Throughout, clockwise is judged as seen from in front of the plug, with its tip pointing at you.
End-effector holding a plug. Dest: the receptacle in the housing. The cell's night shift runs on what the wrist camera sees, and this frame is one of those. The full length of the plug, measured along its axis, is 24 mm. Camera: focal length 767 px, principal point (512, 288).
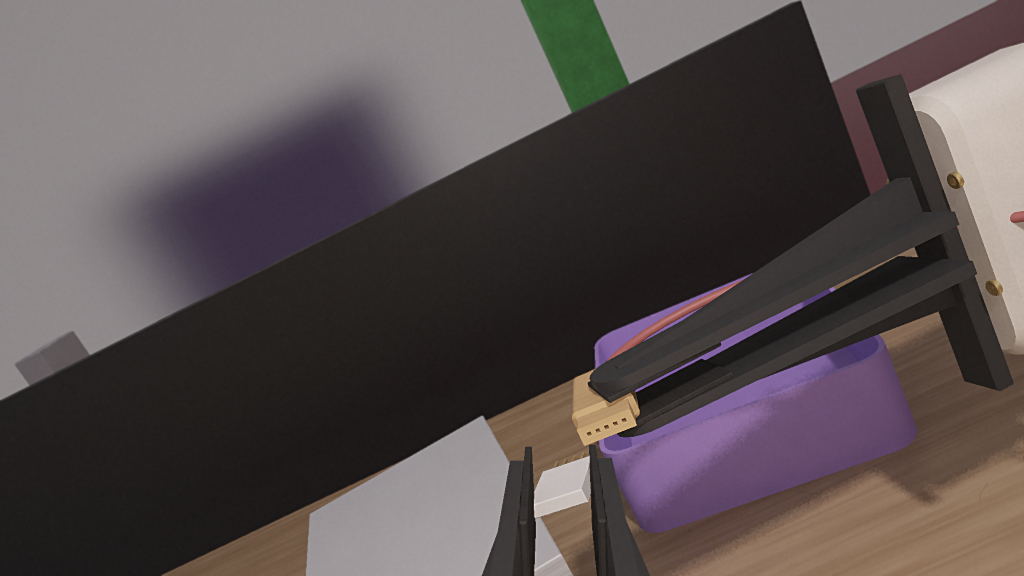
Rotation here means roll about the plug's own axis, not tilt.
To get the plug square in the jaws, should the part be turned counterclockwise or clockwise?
Counterclockwise
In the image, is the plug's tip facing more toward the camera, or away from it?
Away
